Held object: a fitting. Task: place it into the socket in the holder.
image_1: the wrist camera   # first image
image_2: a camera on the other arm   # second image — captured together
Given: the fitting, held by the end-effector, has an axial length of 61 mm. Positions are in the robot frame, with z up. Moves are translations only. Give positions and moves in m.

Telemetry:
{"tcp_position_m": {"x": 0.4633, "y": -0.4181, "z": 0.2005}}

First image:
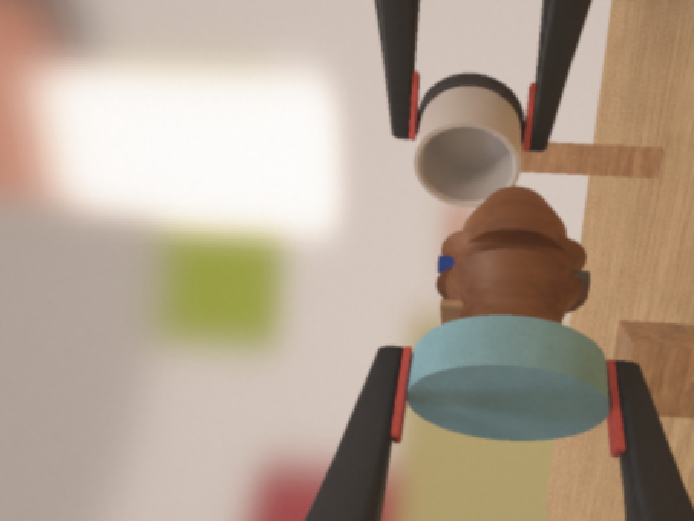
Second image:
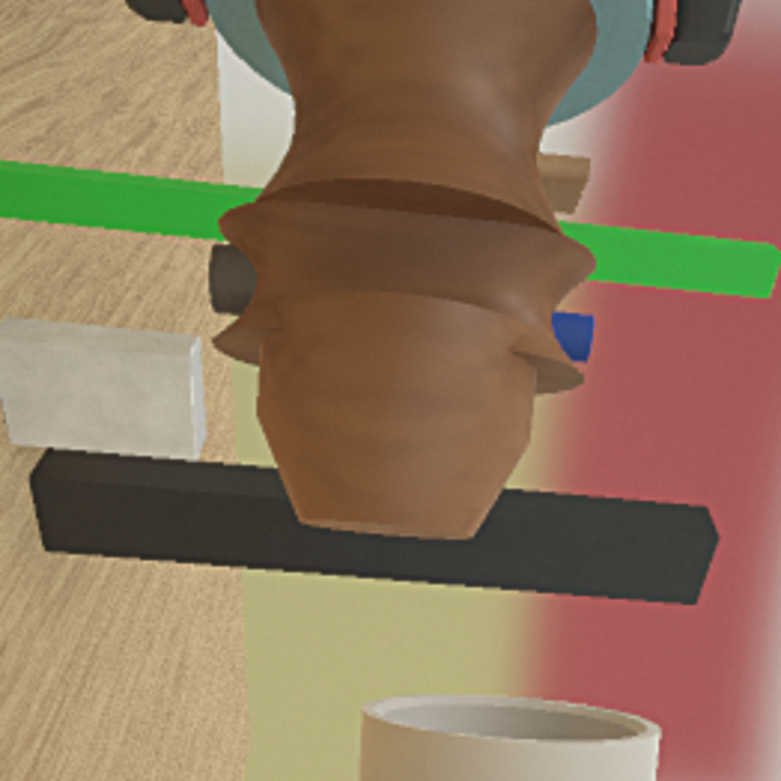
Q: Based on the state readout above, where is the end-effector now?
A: {"x": 0.4633, "y": -0.4181, "z": 0.2005}
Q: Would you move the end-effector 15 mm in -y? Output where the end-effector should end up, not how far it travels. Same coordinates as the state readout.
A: {"x": 0.4633, "y": -0.4331, "z": 0.2005}
